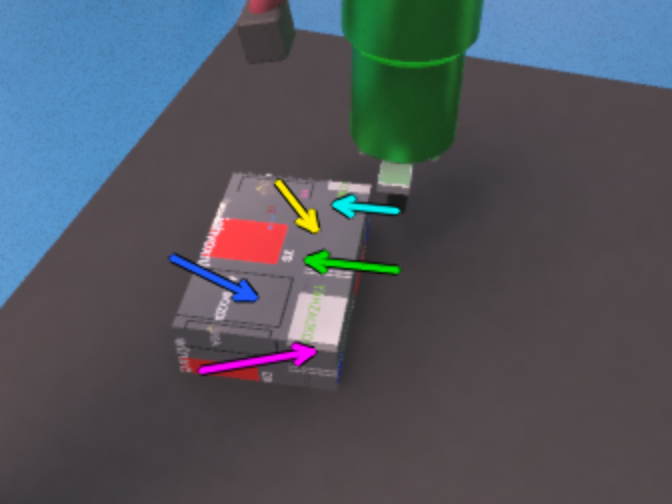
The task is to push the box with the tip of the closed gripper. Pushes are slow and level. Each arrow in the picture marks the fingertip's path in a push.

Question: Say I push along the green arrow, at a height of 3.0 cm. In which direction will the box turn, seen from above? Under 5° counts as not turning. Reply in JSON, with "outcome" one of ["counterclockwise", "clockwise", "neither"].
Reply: {"outcome": "neither"}
